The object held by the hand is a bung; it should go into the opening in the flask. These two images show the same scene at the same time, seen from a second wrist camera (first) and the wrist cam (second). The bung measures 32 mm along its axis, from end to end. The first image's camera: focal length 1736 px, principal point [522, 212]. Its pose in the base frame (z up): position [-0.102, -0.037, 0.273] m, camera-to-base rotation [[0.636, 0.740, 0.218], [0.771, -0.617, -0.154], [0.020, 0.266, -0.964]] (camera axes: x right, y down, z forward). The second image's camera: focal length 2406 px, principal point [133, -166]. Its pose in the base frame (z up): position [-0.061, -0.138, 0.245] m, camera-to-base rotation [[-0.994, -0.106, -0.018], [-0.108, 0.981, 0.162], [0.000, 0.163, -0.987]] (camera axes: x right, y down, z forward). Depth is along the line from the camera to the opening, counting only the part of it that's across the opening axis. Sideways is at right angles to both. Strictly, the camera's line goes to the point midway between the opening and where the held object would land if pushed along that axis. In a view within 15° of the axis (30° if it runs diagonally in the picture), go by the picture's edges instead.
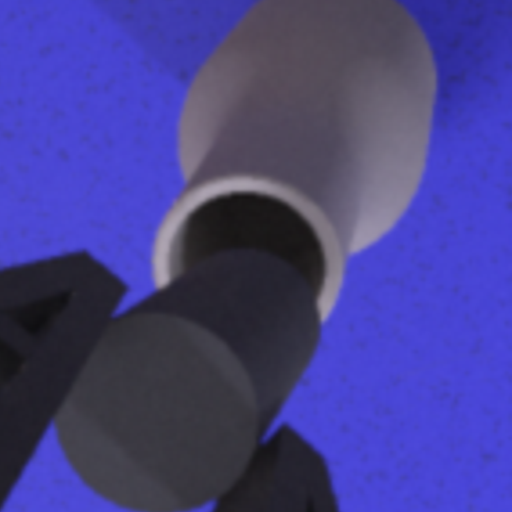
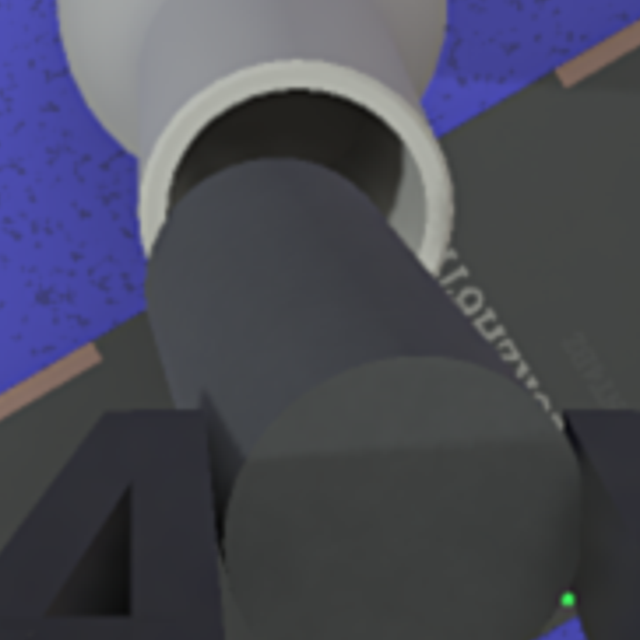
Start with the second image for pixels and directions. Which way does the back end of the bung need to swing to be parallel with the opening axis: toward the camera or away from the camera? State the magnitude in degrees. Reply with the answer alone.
2 deg toward
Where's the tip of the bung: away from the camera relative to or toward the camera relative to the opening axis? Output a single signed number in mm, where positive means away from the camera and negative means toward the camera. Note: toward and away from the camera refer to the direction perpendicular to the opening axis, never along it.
-0.6
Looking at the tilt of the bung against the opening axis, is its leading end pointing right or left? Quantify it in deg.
8 deg left
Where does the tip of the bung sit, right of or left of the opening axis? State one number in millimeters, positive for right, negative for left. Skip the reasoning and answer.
-2.3
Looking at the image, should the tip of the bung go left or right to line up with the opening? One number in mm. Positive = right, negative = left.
2.3
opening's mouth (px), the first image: [246, 267]
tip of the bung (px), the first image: [246, 322]
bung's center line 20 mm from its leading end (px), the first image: [193, 376]
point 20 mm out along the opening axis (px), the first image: [218, 330]
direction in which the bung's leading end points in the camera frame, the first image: [0.07, -0.17, 0.98]
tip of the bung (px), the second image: [270, 280]
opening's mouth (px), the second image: [296, 213]
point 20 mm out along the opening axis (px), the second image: [321, 330]
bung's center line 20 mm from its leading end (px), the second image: [347, 422]
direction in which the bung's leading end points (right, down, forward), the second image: [-0.13, -0.17, 0.98]
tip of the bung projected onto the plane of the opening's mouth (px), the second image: [259, 211]
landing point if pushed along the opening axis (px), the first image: [262, 282]
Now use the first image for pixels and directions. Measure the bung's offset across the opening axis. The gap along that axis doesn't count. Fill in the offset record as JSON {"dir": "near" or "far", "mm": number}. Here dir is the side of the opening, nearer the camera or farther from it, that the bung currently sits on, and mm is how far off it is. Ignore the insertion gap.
{"dir": "far", "mm": 1.0}
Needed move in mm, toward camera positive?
1.0 mm
